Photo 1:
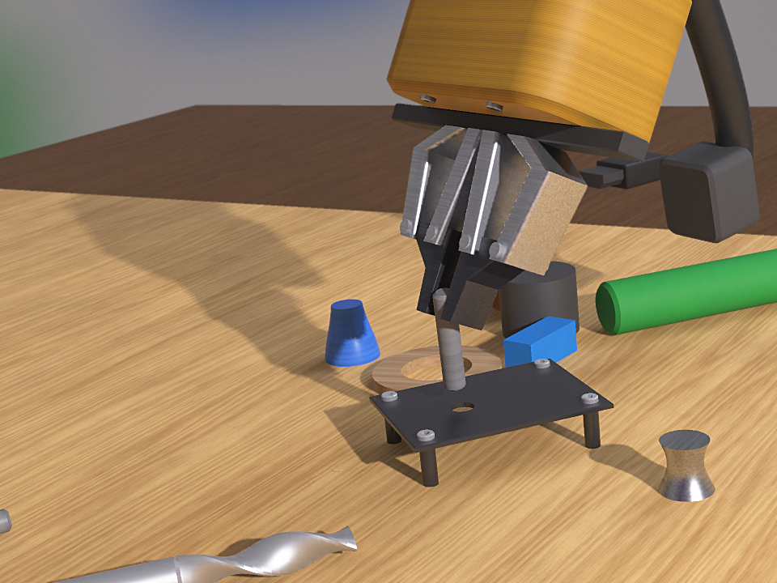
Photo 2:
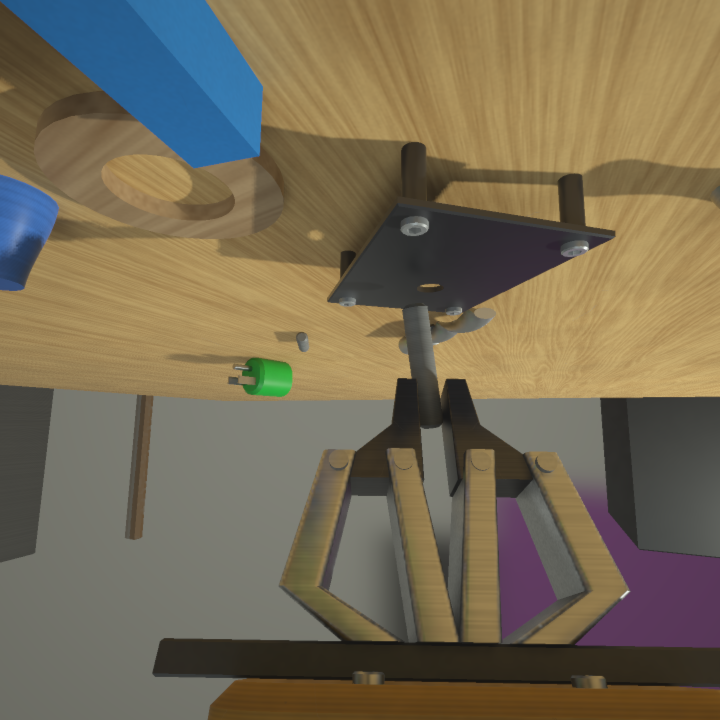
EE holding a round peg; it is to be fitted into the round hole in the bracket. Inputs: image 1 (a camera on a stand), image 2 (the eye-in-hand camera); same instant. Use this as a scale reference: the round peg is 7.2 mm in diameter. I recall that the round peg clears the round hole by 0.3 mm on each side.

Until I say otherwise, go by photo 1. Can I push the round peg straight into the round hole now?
Not yet. Tilt the round peg's tail end 10.7 degrees away from the camera, pivoting on its tip. Shift the round peg 2 mm right and 5 mm towards the camera. Then push it straight in.
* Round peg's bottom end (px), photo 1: (455, 387)
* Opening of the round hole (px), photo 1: (462, 406)
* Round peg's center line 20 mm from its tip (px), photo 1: (448, 333)
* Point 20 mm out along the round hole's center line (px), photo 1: (456, 348)
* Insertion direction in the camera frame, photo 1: [0.11, 0.95, 0.29]
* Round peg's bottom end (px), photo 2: (414, 304)
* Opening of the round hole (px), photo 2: (430, 288)
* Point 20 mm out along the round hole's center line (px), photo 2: (430, 356)
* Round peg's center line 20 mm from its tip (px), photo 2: (423, 374)
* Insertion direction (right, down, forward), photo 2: [0.01, -0.99, 0.14]
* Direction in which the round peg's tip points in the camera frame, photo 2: [-0.13, -0.99, 0.03]
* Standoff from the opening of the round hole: 5 mm
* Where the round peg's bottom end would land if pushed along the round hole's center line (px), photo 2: (413, 287)
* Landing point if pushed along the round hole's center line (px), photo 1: (456, 402)
